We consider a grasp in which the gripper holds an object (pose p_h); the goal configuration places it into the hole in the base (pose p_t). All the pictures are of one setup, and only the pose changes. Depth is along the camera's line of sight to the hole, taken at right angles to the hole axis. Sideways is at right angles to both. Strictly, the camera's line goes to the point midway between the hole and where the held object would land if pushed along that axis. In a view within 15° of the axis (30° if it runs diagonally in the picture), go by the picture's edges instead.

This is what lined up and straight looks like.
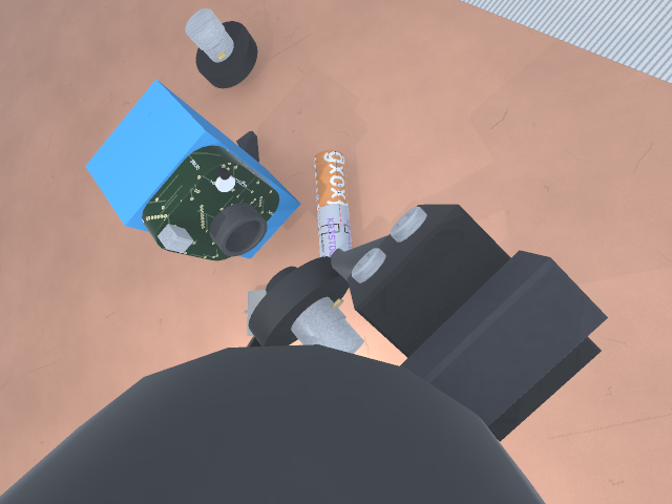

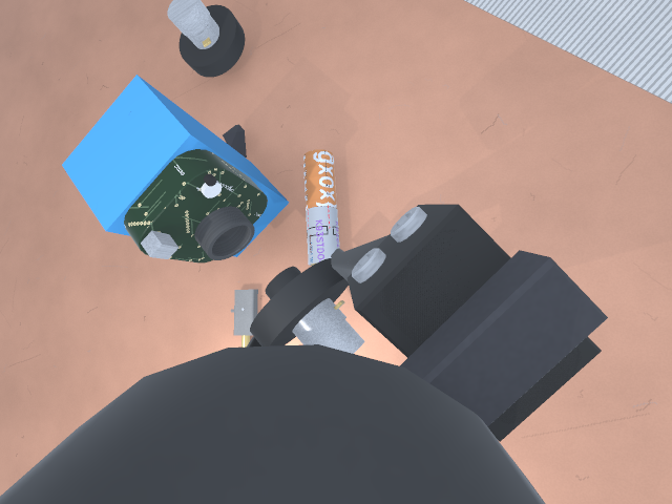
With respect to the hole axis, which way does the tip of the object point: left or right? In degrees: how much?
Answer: left, 0.9°
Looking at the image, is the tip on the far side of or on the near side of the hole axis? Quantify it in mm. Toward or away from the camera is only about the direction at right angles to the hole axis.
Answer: near side, 2.1 mm
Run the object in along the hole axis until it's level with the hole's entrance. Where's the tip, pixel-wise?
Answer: (240, 232)
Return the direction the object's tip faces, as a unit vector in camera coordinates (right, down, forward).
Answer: [-0.67, -0.70, 0.23]

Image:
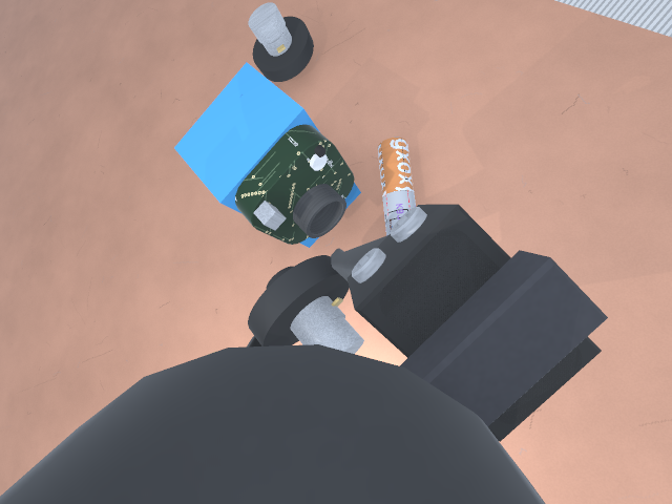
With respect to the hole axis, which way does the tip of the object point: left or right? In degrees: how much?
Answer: left, 0.7°
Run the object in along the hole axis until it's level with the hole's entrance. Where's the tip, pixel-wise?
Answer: (269, 265)
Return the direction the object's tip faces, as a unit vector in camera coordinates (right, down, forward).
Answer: [-0.65, -0.65, 0.40]

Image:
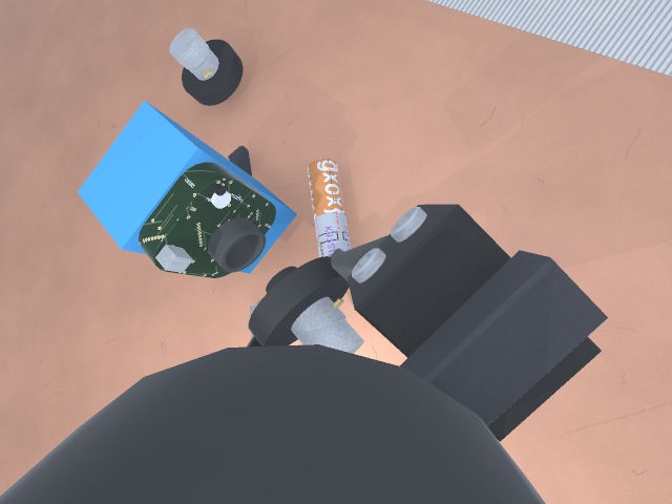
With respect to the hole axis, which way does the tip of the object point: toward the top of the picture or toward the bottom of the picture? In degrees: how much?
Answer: up, 4.4°
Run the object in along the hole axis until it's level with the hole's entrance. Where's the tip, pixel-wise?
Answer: (249, 247)
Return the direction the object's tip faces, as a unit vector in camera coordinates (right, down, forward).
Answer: [-0.66, -0.67, 0.34]

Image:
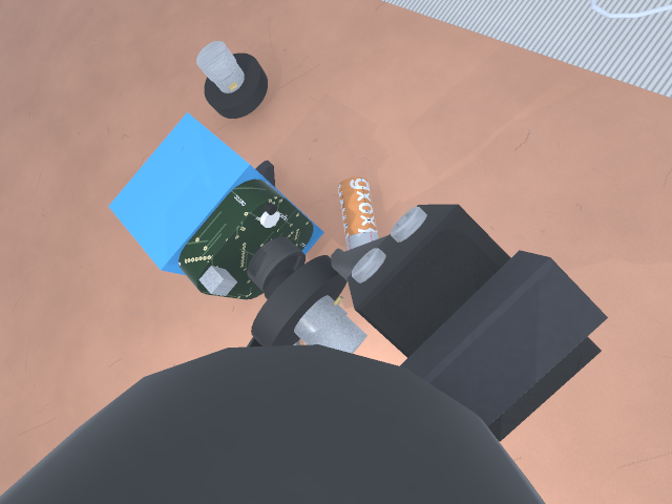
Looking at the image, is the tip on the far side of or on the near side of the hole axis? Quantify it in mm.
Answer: 0.0 mm
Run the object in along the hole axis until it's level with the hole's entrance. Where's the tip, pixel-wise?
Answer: (277, 280)
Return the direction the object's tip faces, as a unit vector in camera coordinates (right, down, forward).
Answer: [-0.73, -0.62, 0.28]

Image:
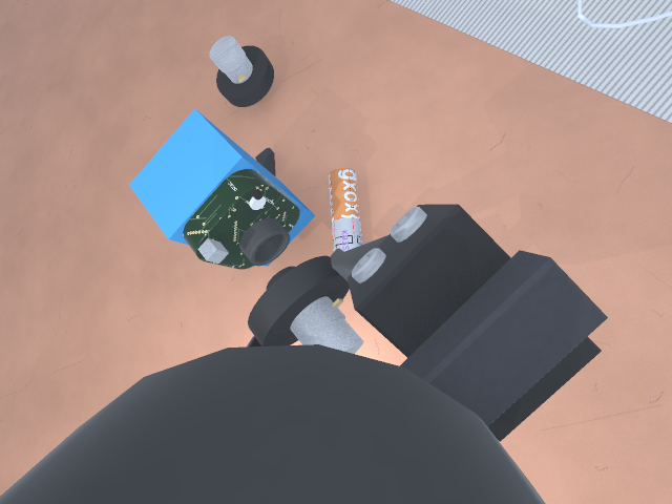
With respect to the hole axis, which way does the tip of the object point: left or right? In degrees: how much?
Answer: right, 0.7°
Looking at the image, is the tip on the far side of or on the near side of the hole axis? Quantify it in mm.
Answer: near side, 16.9 mm
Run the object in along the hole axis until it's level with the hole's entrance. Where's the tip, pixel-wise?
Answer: (250, 242)
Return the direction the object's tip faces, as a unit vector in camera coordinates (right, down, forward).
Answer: [-0.64, -0.66, 0.38]

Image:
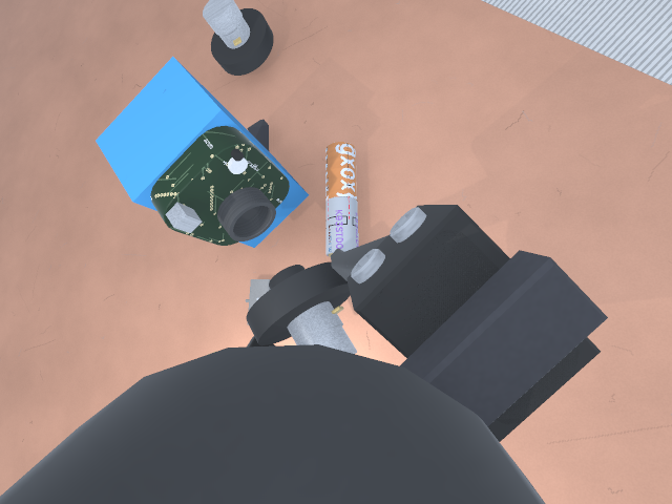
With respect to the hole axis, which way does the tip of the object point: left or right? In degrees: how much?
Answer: right, 6.8°
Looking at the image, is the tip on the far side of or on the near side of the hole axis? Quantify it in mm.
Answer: far side, 3.1 mm
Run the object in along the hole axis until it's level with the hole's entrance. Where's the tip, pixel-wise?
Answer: (250, 229)
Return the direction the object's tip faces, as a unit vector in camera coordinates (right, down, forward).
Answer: [-0.52, -0.78, 0.33]

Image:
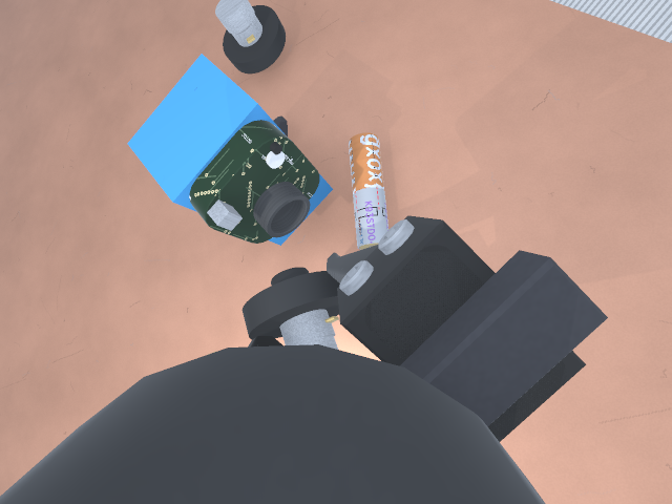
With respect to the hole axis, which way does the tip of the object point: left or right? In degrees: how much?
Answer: right, 20.7°
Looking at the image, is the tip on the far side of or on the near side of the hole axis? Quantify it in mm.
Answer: far side, 3.3 mm
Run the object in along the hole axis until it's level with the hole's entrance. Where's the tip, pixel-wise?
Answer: (263, 245)
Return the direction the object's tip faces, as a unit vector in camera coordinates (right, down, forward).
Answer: [-0.35, -0.86, 0.37]
